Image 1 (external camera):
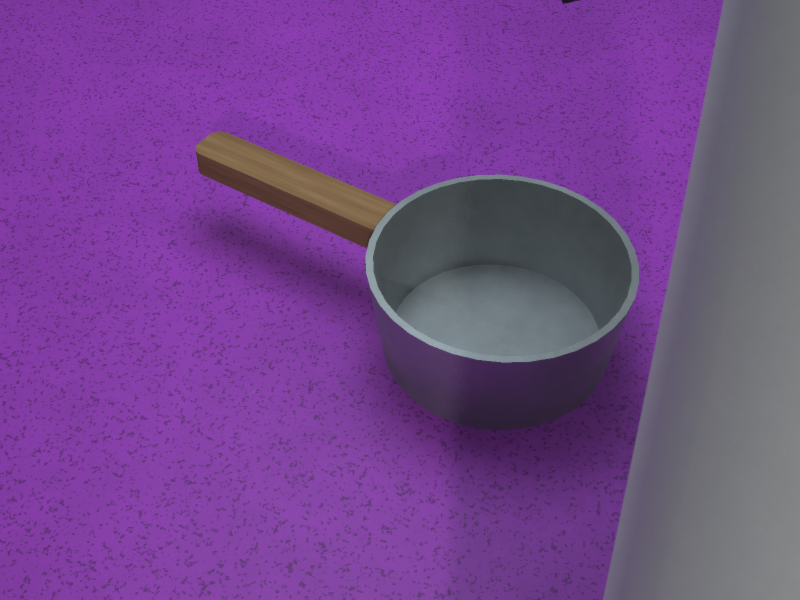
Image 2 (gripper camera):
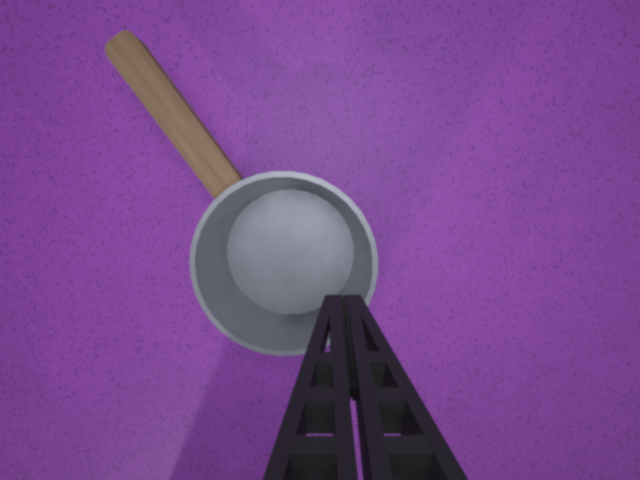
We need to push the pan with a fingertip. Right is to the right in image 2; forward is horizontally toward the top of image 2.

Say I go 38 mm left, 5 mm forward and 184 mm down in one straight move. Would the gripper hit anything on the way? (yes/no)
yes
